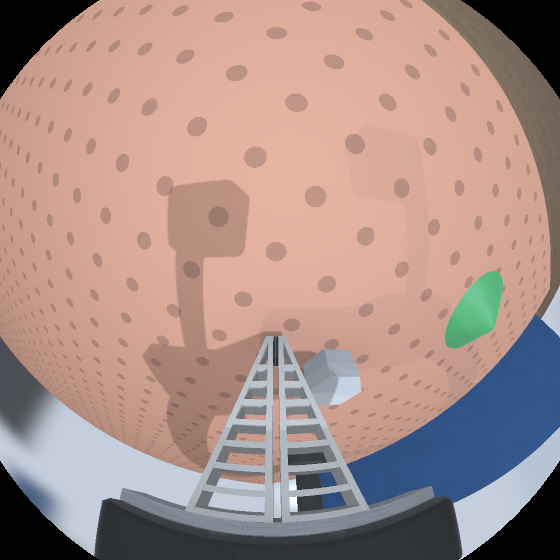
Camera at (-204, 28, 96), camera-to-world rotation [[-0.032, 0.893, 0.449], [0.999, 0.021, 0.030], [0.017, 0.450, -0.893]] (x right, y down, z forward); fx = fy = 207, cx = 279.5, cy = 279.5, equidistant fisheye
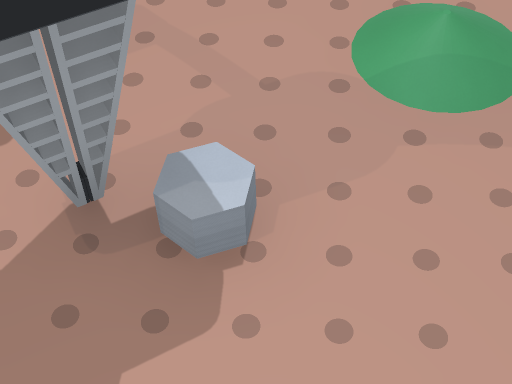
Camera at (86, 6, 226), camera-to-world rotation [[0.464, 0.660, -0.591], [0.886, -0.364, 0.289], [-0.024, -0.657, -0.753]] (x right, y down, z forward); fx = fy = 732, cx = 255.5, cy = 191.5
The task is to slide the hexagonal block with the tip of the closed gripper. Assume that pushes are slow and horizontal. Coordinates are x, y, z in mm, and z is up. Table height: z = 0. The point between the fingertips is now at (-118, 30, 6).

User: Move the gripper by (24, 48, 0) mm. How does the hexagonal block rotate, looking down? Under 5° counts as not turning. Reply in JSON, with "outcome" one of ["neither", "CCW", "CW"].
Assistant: {"outcome": "CW"}
